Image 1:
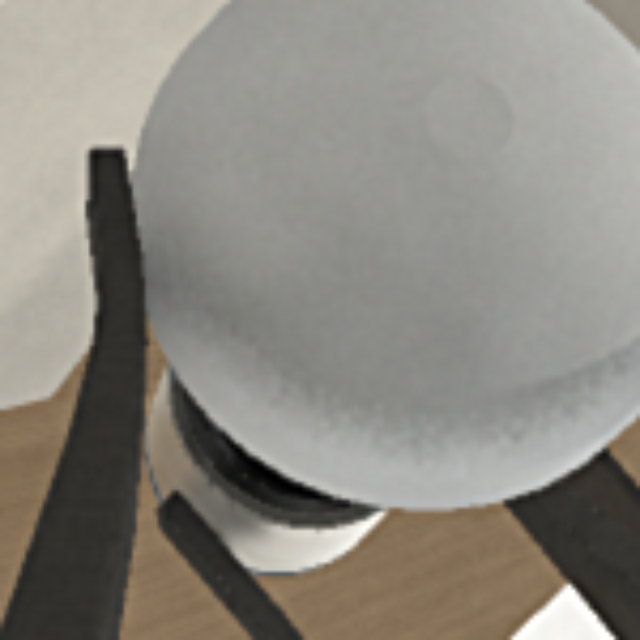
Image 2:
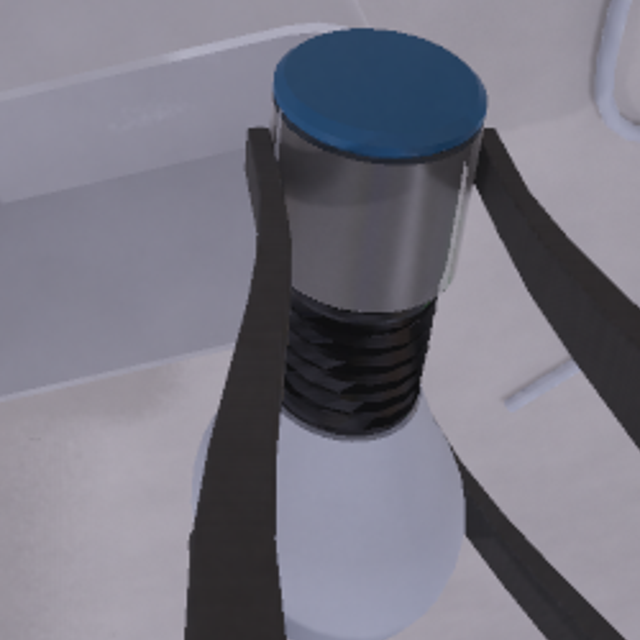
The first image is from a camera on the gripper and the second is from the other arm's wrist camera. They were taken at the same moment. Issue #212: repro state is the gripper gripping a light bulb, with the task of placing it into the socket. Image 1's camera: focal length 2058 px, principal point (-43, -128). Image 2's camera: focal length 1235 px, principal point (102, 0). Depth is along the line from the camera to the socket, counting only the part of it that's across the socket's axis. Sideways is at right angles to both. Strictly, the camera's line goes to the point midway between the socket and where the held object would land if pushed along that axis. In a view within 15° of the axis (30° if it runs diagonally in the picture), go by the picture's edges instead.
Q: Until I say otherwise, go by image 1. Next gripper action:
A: It's lined up and straight, so push it straight in.
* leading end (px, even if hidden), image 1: (308, 385)
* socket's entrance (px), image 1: (303, 389)
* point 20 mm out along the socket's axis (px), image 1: (333, 340)
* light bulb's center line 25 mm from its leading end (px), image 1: (347, 320)
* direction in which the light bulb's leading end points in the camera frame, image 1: [0.00, 0.48, 0.88]
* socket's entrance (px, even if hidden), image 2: (358, 245)
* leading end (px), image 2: (357, 260)
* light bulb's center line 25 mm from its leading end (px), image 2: (342, 375)
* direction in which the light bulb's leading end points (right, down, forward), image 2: [0.00, -0.87, -0.50]
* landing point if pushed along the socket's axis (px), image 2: (359, 246)
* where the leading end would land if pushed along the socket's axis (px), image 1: (304, 391)
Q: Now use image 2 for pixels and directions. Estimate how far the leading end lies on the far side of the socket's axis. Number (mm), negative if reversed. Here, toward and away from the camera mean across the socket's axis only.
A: -0.2
